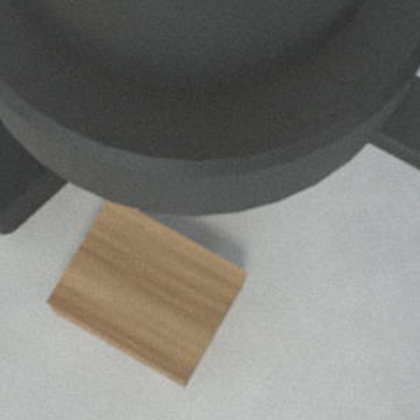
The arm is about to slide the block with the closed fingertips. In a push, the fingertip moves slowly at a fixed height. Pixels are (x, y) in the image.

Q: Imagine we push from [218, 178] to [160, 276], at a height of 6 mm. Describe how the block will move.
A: It slides along with almost no turn.
